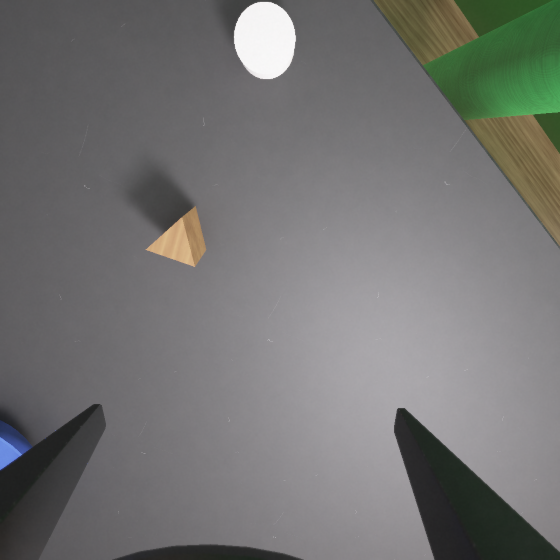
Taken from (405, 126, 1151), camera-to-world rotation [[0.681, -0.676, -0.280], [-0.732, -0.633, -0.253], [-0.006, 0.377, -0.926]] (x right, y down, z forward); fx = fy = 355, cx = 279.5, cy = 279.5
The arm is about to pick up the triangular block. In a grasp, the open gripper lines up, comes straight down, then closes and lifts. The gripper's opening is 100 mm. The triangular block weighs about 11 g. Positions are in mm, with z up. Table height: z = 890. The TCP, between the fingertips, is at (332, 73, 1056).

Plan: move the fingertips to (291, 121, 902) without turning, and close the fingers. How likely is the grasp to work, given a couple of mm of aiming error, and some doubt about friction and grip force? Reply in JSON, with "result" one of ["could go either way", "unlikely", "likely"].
{"result": "could go either way"}
